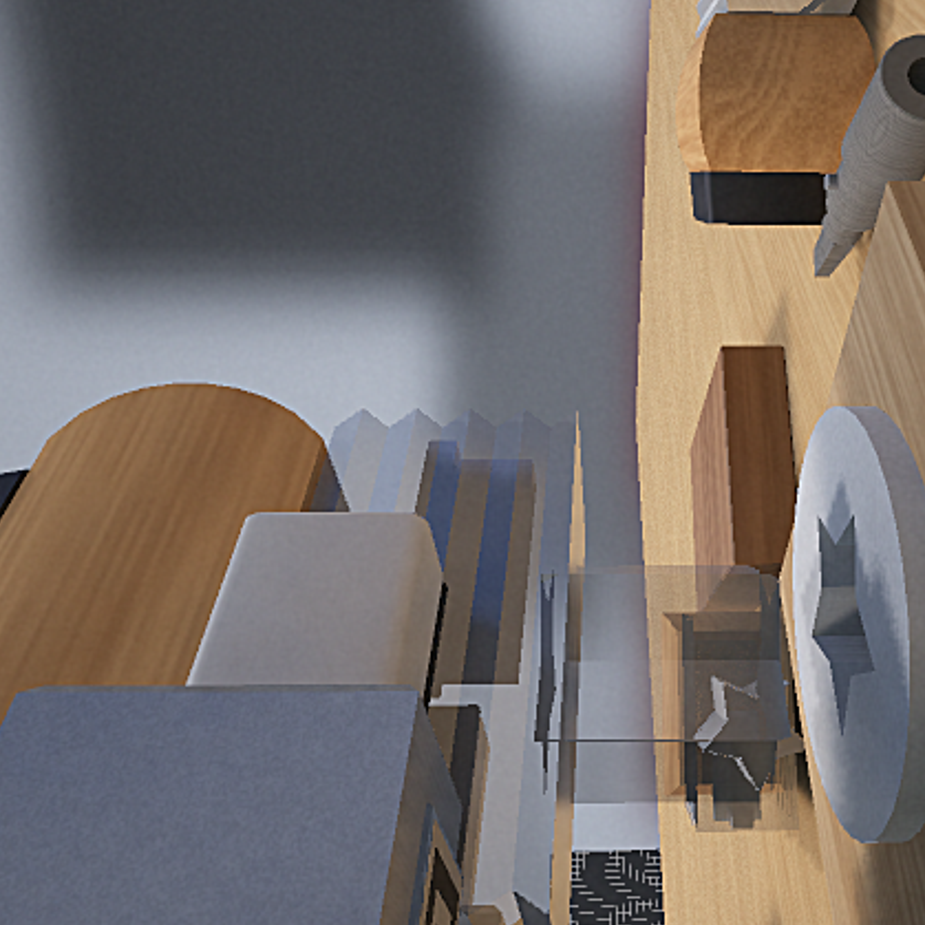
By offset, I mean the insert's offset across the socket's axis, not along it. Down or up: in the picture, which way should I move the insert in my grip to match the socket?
up
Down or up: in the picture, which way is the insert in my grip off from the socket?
down
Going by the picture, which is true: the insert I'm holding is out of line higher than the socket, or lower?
lower
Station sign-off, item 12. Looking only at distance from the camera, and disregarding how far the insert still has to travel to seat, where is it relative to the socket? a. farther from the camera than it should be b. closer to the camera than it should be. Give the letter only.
b
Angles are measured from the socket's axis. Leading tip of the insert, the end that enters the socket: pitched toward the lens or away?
Toward the lens
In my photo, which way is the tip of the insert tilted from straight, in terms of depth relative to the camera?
Toward the camera
